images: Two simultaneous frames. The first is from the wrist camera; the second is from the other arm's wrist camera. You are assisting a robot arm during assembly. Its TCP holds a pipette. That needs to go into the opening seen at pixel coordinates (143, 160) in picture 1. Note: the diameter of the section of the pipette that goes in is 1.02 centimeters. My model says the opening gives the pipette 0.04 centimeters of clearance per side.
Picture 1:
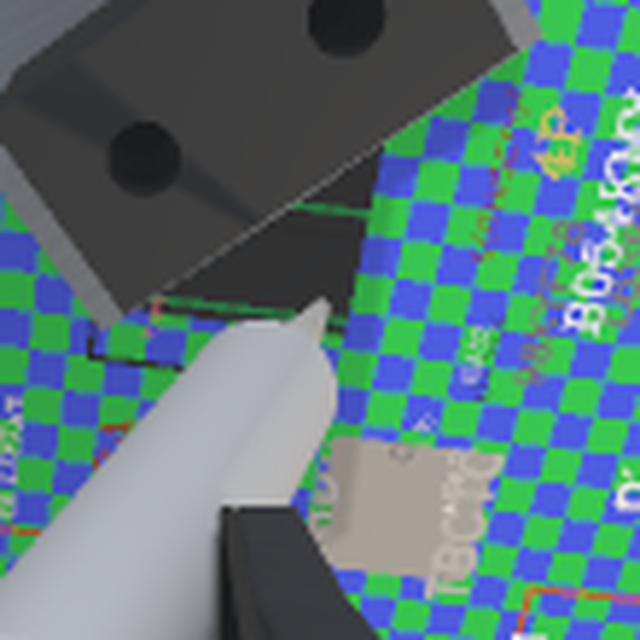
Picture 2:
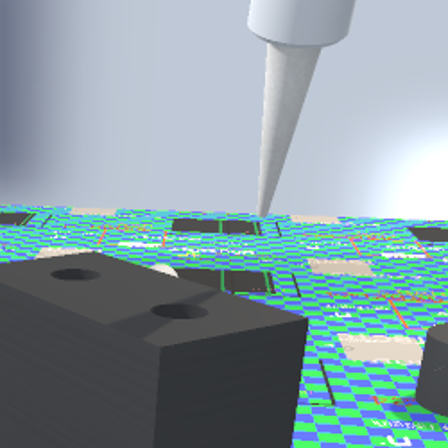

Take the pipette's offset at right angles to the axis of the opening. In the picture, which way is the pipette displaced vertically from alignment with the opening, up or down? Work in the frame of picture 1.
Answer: Down
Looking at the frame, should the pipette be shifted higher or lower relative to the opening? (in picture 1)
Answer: Higher
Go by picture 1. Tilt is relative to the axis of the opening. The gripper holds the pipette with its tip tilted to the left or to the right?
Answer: The tip is tilted to the right.
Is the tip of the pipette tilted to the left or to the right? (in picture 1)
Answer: The tip is tilted to the right.
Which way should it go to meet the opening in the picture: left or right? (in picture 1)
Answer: Left
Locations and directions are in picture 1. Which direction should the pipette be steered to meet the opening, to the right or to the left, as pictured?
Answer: It should be steered to the left.
